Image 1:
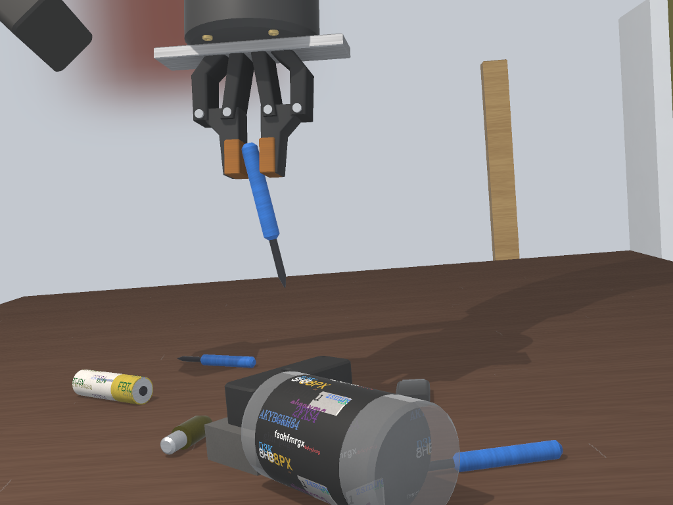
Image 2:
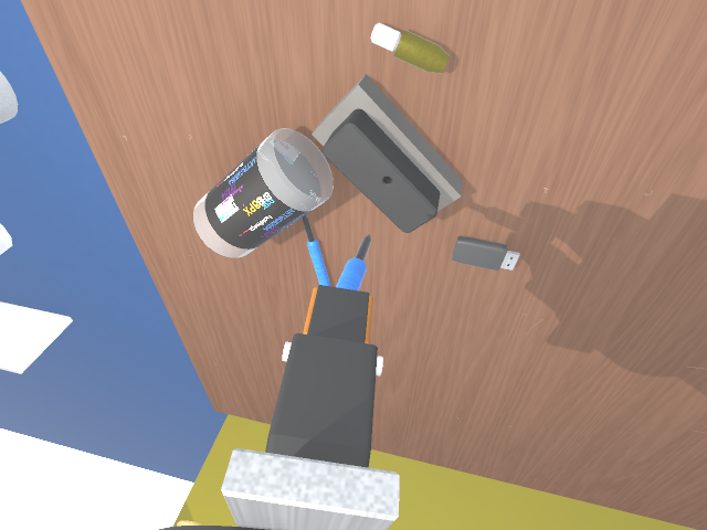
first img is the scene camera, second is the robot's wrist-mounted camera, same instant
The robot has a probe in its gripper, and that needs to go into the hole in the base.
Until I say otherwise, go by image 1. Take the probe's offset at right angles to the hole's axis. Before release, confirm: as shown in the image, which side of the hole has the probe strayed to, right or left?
Right
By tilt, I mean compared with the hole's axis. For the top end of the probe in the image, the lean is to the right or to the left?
left
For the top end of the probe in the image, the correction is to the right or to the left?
right
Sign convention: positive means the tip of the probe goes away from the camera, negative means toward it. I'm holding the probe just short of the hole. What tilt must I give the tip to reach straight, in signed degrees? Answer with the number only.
2
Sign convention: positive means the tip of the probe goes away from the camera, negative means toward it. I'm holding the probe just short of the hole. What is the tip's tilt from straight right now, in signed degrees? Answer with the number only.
-2
